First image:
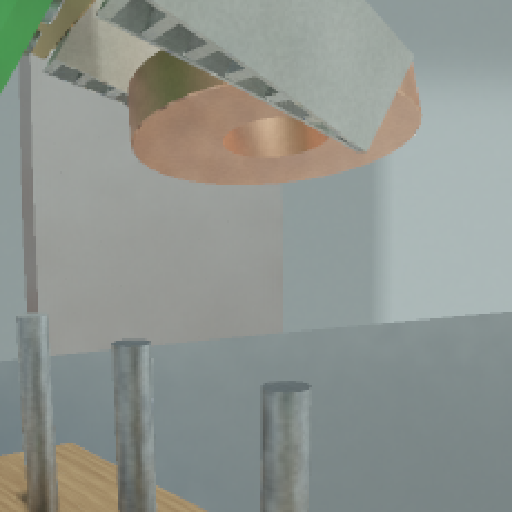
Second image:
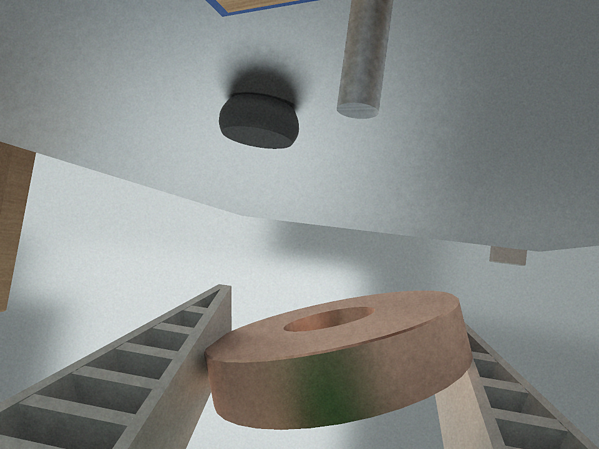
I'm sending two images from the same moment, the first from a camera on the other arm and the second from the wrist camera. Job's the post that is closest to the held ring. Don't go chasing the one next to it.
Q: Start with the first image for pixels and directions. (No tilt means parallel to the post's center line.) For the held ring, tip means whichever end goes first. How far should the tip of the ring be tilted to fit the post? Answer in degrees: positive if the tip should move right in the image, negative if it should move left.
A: -6°

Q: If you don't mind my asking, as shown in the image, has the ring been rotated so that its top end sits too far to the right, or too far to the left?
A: Its top end sits 6° too far to the left.

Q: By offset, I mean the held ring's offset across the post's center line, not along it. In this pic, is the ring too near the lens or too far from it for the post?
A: Too near

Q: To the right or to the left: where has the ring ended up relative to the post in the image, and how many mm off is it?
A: To the left, 1.4 mm

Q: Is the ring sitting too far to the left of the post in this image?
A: Yes

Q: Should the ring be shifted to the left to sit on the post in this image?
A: No

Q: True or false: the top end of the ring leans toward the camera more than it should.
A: False

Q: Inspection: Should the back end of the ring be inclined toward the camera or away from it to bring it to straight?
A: The back end should be inclined 19° toward the camera.
